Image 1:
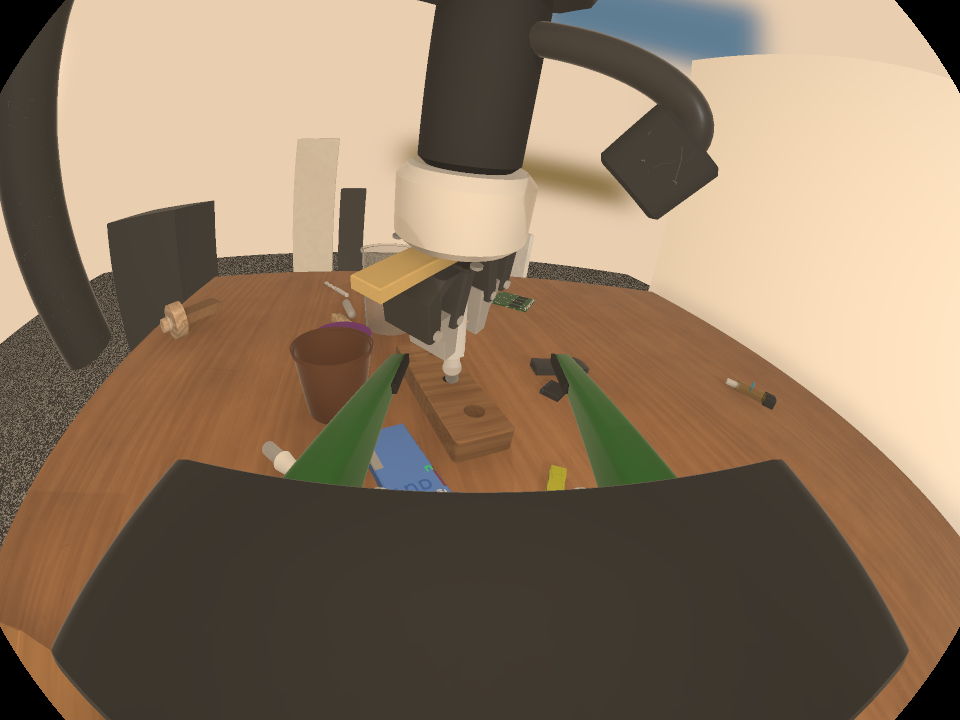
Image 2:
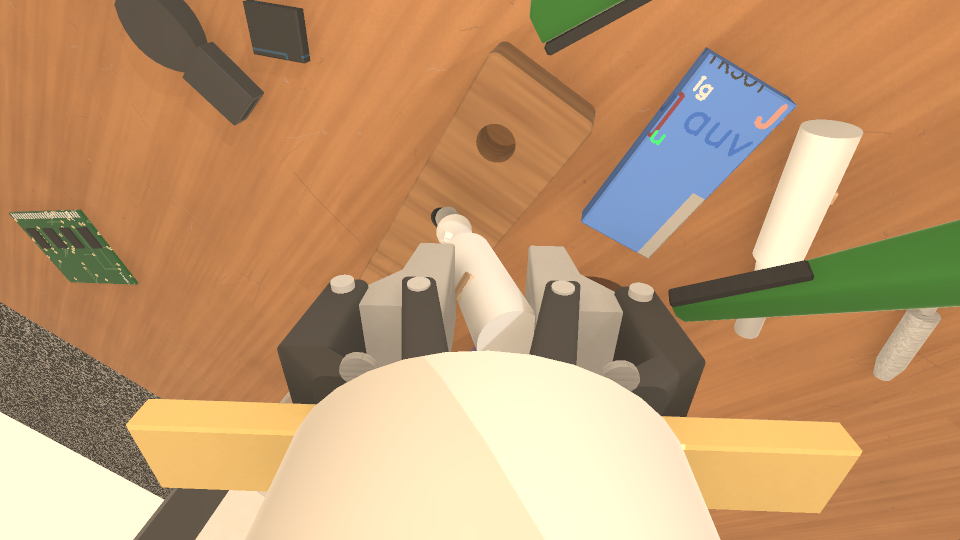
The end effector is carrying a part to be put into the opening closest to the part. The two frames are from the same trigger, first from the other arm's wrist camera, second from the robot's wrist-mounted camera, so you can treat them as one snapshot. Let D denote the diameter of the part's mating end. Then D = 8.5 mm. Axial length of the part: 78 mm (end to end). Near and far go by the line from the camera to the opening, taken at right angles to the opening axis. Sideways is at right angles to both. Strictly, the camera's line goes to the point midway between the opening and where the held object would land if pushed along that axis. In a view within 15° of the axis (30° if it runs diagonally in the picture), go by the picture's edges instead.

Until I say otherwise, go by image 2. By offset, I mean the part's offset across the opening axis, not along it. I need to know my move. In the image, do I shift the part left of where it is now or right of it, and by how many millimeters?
Left of it, 0.7 mm

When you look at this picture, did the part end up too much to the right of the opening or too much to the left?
right

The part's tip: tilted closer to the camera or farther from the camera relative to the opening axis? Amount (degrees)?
Farther, 25°

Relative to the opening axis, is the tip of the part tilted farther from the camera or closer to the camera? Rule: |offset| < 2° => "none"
Farther

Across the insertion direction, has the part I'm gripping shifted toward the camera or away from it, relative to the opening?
It has shifted toward the camera.

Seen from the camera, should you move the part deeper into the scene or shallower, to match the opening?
Deeper

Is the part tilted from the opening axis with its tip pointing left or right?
Left
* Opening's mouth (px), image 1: (450, 379)
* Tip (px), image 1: (452, 378)
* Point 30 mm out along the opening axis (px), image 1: (454, 338)
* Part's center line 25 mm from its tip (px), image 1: (452, 357)
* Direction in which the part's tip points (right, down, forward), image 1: [-0.07, 0.52, 0.85]
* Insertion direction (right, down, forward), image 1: [-0.14, 0.87, 0.47]
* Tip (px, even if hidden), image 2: (447, 217)
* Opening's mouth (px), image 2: (443, 219)
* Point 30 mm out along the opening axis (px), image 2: (414, 268)
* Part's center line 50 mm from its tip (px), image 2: (479, 279)
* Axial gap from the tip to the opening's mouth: 2.9 mm
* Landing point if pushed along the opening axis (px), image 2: (449, 213)
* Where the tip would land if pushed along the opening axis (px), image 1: (451, 381)

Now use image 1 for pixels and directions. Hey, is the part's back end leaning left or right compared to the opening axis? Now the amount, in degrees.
Left, 3°

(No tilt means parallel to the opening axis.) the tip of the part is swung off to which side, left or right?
right

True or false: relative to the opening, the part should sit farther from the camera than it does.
True

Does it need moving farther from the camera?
Yes.
